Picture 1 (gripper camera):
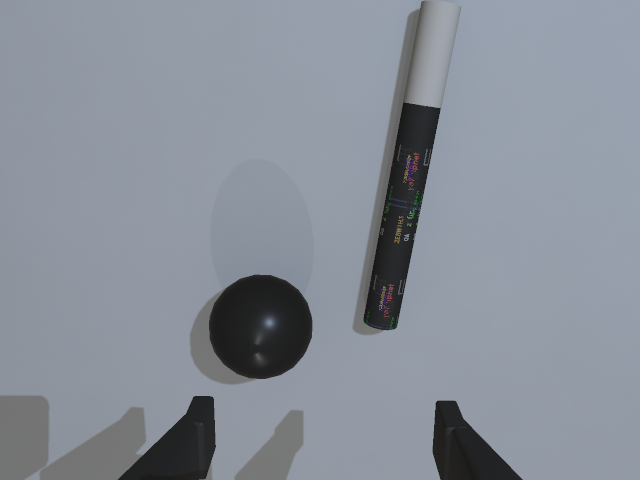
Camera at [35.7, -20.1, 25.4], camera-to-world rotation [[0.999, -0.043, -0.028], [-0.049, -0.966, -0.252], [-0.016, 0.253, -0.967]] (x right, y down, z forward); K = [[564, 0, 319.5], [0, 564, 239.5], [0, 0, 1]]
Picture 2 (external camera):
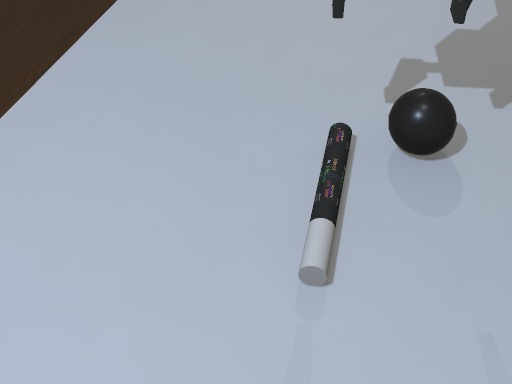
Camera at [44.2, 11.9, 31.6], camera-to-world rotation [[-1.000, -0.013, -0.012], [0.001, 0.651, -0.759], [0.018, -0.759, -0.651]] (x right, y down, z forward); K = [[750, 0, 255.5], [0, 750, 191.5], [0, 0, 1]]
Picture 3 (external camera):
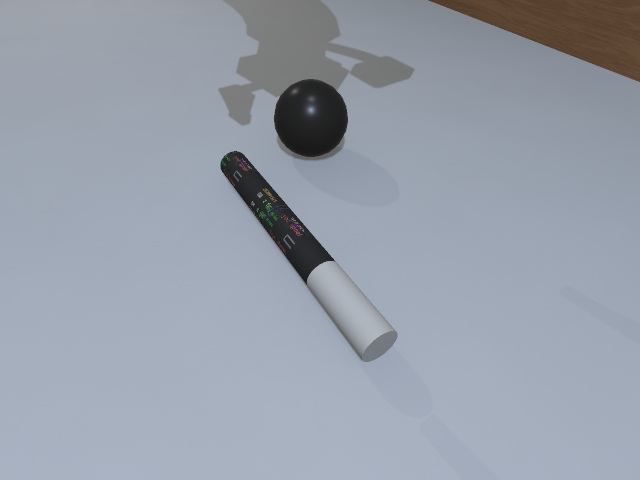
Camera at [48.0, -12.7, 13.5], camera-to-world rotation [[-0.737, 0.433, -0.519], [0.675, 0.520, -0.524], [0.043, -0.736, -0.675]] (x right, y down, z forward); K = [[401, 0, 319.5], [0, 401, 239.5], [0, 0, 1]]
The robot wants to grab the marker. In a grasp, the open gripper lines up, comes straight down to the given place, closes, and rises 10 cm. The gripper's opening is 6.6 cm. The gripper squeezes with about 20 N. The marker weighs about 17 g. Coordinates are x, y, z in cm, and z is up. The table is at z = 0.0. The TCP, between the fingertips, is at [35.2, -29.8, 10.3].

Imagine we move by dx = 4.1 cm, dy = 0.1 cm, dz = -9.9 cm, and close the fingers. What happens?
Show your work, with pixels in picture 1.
Open fingertips: [341, 299] and [482, 301]
Their height above the table: 0.4 cm
Way in: clear.
The fingers overlap it by 1.2 cm from their tips.
Width at the pads: 1.5 cm
Once gripped, the pads press on it head-on.
Weight: about 17 g
Center of mass: [408, 174], 6.0 cm horizontally from the middle of where it's gripped
The pads can hold that.
Answer: It's held firmly, and lifts cleanly.
